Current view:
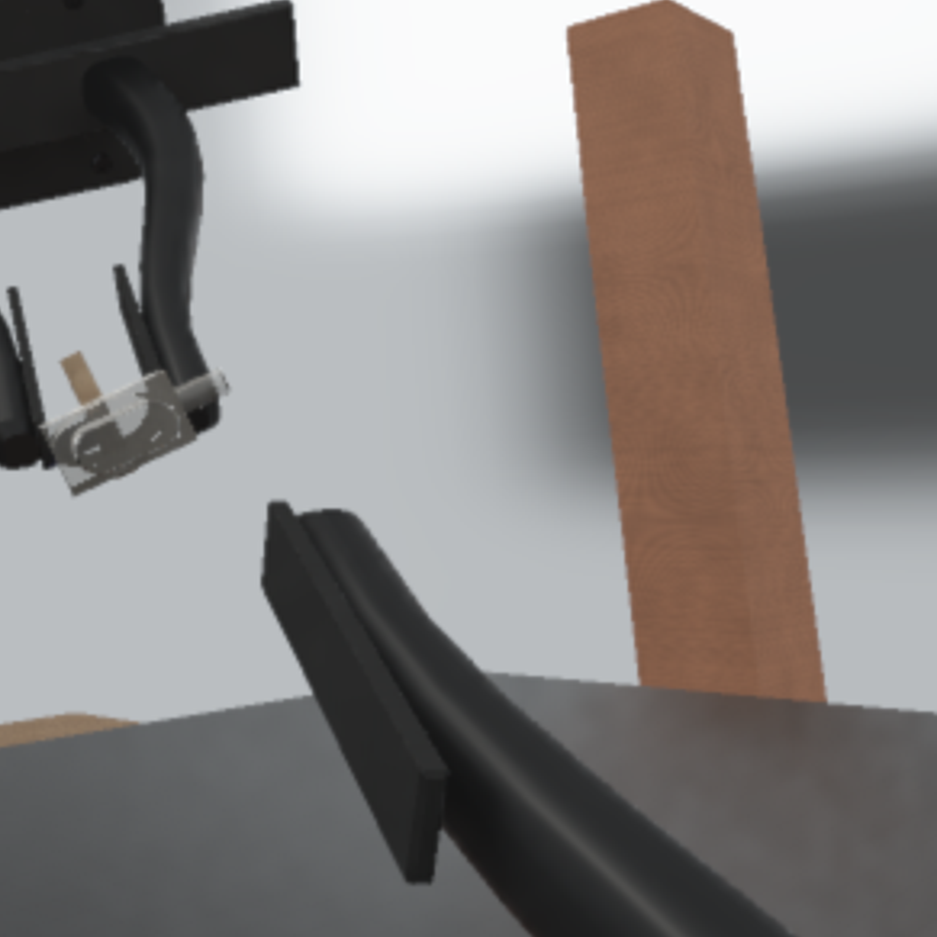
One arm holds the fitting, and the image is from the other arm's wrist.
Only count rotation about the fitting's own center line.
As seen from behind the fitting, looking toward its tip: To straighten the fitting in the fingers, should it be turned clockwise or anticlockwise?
anticlockwise
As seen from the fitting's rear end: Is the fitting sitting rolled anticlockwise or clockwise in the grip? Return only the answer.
clockwise
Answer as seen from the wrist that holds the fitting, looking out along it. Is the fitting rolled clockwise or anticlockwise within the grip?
clockwise
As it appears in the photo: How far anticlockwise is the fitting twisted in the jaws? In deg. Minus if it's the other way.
13.7
